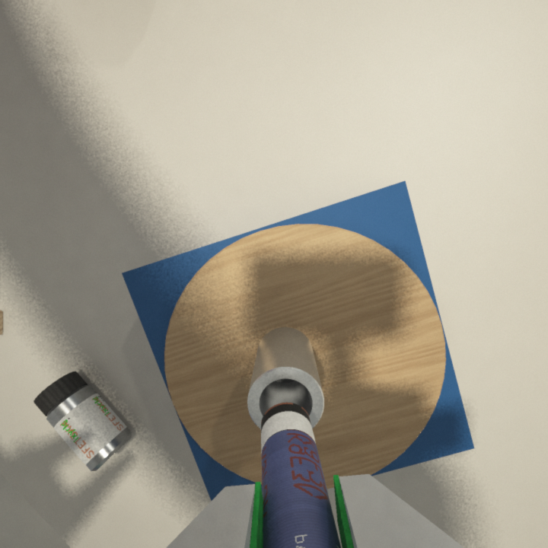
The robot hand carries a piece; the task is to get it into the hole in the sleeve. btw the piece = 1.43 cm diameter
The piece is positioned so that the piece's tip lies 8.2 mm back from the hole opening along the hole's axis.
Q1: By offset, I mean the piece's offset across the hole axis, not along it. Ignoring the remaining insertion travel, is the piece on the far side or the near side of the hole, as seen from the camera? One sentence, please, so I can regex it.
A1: It is on the far side.

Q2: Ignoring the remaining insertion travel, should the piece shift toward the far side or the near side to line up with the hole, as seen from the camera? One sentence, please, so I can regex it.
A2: It should shift toward the near side.

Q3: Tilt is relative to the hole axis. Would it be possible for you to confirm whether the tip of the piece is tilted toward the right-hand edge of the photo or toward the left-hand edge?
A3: It is tilted toward the left-hand edge.

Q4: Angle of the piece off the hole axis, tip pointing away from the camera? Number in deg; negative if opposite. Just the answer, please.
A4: -4

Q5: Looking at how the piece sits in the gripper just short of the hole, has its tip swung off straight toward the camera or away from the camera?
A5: Its tip has swung 4° toward the camera.

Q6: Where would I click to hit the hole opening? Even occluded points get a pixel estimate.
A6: (285, 403)

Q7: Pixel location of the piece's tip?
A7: (285, 423)

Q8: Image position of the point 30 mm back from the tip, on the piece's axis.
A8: (298, 524)

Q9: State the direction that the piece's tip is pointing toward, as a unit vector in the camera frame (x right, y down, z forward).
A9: [-0.06, -0.22, 0.97]

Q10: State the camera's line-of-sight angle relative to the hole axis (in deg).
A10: 30°

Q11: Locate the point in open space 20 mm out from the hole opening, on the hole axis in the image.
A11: (286, 447)

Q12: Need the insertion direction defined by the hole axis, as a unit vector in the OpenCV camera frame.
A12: [0.02, -0.15, 0.99]

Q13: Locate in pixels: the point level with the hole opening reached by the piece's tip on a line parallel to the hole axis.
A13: (285, 407)
